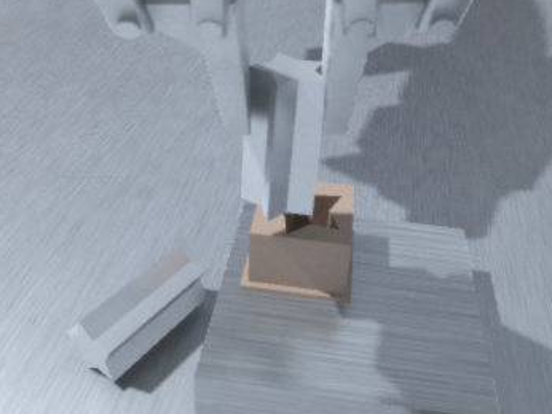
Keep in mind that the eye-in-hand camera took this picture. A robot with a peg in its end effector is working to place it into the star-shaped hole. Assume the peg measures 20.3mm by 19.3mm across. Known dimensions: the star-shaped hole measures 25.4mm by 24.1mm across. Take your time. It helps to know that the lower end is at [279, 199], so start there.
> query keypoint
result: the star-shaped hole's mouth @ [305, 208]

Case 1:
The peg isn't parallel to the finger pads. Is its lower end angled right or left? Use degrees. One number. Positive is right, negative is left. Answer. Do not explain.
-5
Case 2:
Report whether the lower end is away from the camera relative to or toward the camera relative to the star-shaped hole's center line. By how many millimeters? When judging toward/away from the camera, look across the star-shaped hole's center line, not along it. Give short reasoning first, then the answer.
Lower end at [279, 199], star-shaped hole at [305, 208]
Gap along the axis ≈ 12.4 mm
Pushed straight in, it lands at [277, 233]
Its miss has a component of 27.8 px toward the camera
Scale that way ≈ 2.25 px/mm
Offset = 27.8 / 2.25 = 12.4 mm
=> Toward, 12.4 mm
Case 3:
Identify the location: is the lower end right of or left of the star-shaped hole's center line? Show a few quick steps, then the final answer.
Lower end at [279, 199], star-shaped hole at [305, 208]
Gap along the axis ≈ 12.4 mm
Pushed straight in, it lands at [277, 233]
Its miss has a component of 25.6 px left
Scale that way ≈ 3.41 px/mm
Offset = 25.6 / 3.41 = 7.5 mm
=> Left
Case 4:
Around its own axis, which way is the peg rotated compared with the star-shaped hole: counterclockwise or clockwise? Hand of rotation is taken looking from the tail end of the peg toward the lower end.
Counterclockwise
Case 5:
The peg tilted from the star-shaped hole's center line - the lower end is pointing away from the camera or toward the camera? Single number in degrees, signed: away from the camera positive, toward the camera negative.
-3
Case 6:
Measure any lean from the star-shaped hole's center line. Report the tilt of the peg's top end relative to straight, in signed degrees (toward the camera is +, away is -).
-3°
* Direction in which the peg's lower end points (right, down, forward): [-0.08, 0.88, 0.47]
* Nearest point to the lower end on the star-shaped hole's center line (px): [308, 175]
